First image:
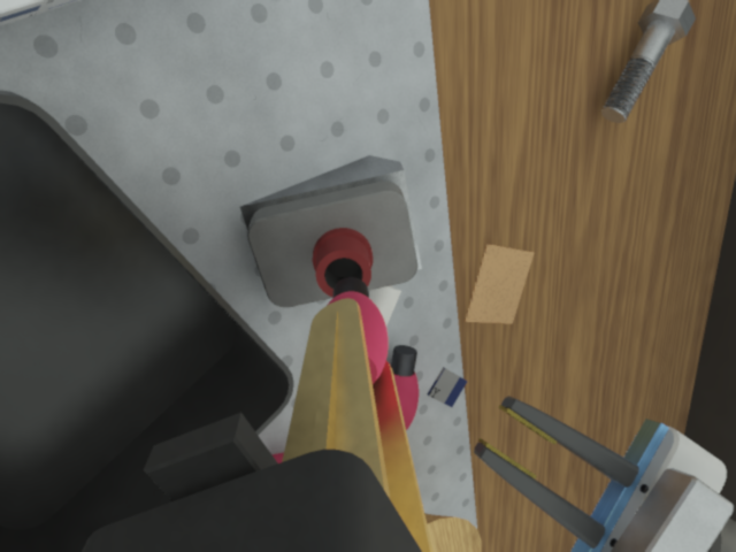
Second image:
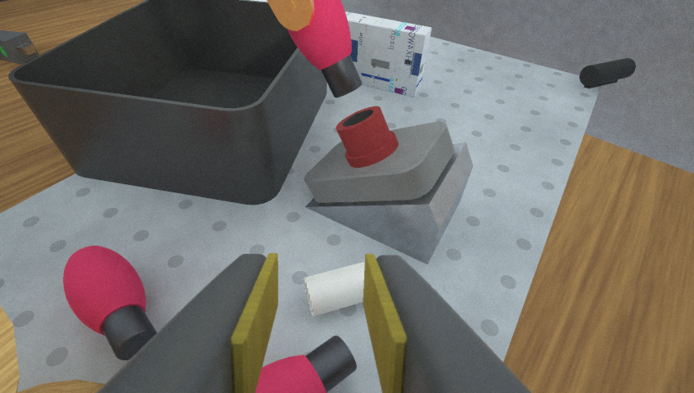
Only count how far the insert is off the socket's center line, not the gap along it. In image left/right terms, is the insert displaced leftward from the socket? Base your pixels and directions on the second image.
No
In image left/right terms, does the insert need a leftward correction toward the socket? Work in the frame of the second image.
Yes
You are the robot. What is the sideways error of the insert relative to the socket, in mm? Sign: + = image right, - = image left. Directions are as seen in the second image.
+1 mm
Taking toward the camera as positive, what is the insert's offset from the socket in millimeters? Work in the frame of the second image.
2 mm
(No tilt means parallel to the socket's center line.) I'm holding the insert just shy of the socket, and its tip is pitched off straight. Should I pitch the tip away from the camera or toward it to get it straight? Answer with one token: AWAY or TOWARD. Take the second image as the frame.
AWAY
